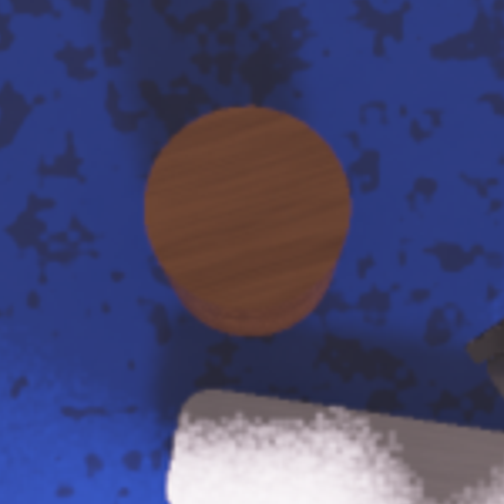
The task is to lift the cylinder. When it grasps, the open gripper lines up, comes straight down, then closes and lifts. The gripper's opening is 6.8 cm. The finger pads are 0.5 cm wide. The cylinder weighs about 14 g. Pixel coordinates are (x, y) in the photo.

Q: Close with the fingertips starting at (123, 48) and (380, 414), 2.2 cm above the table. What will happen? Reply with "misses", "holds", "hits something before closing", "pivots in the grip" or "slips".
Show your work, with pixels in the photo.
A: Way in: clear.
The fingers overlap it by 1.4 cm from their tips.
Width at the pads: 2.8 cm
Once gripped, the pads press on it head-on.
Weight: about 14 g
Center of mass: (248, 231), 0.0 cm horizontally from the middle of where it's gripped
The pads can hold that.
Answer: holds
